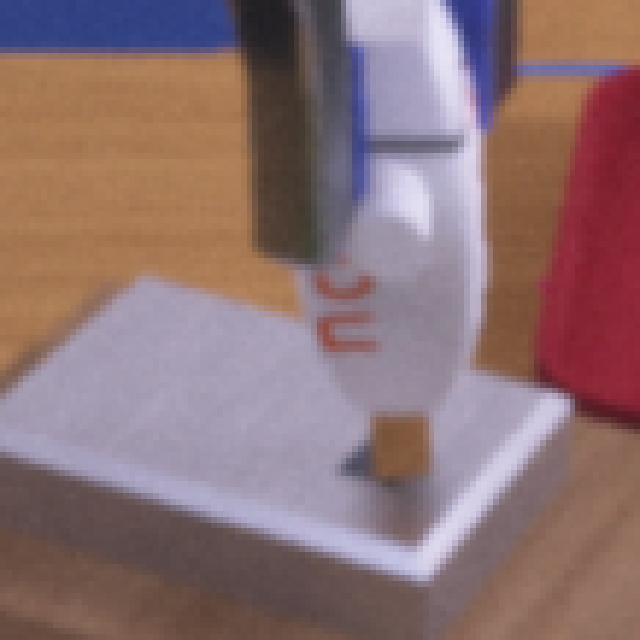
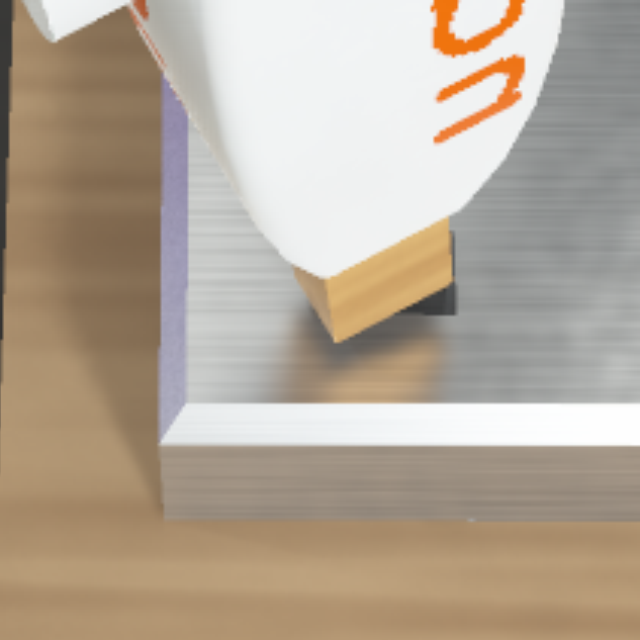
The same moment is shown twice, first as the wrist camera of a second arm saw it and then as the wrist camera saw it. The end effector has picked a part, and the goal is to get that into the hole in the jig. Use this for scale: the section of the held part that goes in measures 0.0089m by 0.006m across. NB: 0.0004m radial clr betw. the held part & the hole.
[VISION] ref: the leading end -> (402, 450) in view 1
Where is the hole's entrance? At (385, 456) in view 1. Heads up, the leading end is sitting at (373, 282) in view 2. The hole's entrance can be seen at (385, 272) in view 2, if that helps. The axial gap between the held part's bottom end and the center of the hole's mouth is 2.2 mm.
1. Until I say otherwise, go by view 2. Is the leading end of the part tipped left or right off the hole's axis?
Right
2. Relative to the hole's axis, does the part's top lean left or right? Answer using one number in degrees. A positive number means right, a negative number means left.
-8
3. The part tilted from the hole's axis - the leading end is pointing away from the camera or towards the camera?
Away
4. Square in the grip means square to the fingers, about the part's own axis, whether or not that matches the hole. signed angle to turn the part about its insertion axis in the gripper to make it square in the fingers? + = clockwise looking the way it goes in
+27°
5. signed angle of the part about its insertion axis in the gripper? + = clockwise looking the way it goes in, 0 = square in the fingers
-27°
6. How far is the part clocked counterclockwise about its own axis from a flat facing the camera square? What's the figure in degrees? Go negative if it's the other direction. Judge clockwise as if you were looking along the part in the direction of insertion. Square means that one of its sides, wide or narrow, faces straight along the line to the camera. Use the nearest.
22
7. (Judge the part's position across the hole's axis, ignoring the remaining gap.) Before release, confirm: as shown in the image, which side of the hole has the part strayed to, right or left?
Left
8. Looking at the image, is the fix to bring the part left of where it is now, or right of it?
The fix is to bring it right.
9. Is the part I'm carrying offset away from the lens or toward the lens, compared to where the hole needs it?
It's offset toward the lens.
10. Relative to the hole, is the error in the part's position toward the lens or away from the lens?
Toward the lens
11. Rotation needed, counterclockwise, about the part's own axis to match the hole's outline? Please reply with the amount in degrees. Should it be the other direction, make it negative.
-27
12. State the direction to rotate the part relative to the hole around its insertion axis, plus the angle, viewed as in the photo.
clockwise, 27°
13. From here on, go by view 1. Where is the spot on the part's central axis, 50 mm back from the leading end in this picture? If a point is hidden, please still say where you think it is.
(379, 31)
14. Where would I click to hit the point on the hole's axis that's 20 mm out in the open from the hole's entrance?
(385, 291)
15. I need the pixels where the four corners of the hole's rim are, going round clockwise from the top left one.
(377, 426), (434, 442), (393, 488), (335, 471)
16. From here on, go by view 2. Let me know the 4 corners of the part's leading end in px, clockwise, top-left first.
(299, 280), (409, 222), (449, 284), (337, 343)
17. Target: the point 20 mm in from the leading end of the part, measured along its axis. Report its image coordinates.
(348, 73)
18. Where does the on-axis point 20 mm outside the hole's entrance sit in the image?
(406, 60)
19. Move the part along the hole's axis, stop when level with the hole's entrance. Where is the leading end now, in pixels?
(371, 302)
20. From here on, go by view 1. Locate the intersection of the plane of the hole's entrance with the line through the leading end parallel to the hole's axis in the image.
(402, 467)
